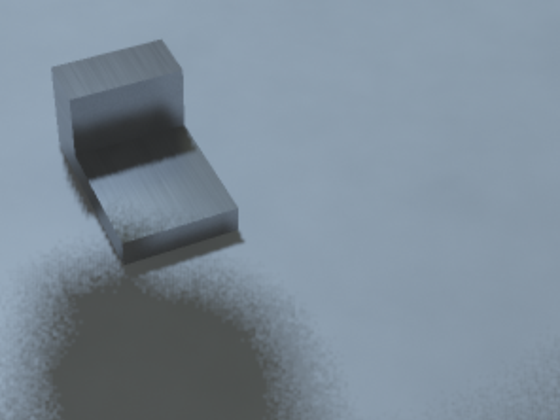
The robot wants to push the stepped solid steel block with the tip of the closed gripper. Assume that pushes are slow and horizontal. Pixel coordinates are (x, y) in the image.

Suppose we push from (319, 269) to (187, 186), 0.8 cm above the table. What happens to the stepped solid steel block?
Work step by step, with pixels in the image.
In the image, it goes mostly left.
The center of mass is at (133, 141). Projected to the push's height, it's at (134, 153).
The push's line passes through the center of mass.
Pushing left, through the center of mass, slides it with almost no turn.
Answer: It slides along with almost no turn.
